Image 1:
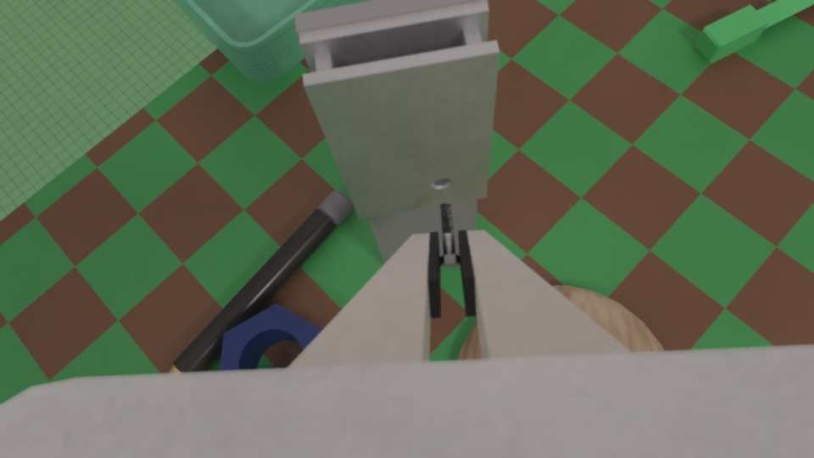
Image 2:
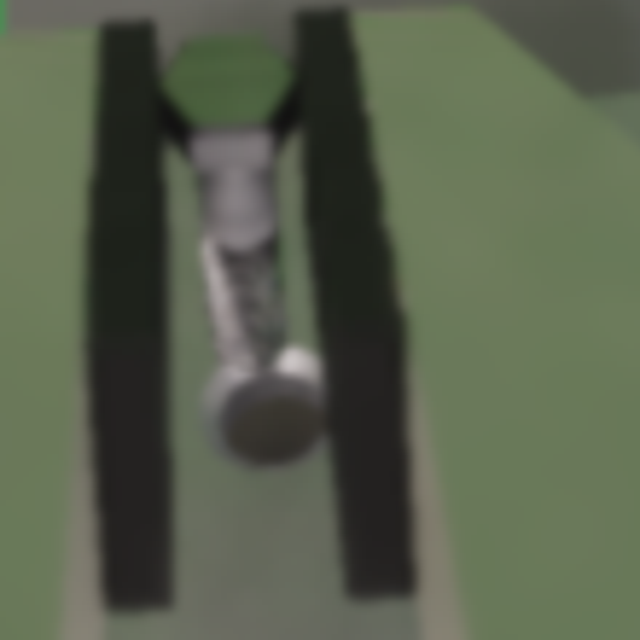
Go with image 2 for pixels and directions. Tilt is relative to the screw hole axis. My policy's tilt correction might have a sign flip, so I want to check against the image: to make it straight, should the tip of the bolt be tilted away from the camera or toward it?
The tip should be tilted away from the camera.
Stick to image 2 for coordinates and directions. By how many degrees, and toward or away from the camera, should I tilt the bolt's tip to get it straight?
3 degrees, away from the camera.
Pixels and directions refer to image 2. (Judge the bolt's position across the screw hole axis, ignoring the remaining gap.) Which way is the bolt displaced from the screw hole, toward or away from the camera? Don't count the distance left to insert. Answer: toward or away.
toward
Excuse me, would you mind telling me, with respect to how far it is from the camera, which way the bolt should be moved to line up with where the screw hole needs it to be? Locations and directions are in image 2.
Farther from the camera
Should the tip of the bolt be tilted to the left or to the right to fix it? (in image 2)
The tip should be tilted to the right.
